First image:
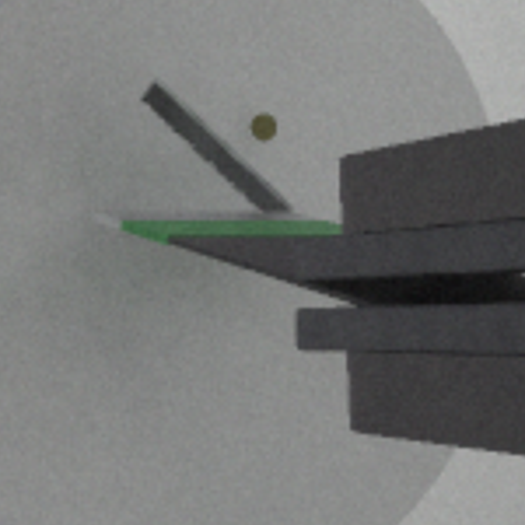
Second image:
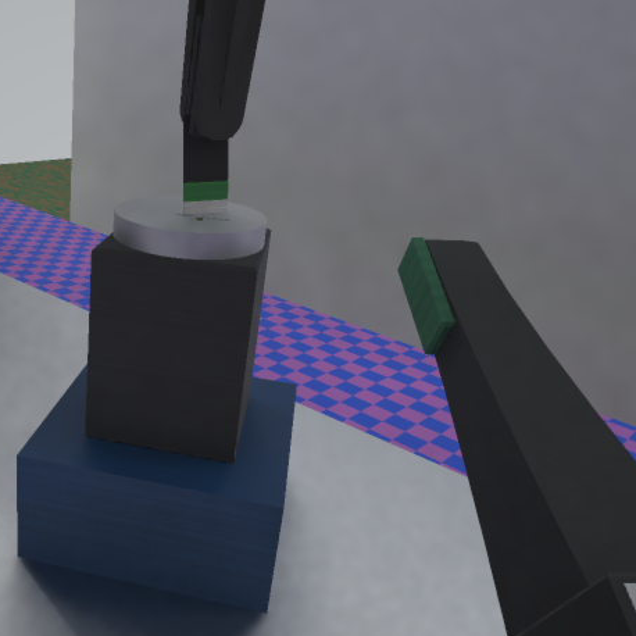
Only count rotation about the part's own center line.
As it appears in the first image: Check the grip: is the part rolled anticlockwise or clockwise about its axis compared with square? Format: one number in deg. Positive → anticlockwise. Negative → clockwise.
0
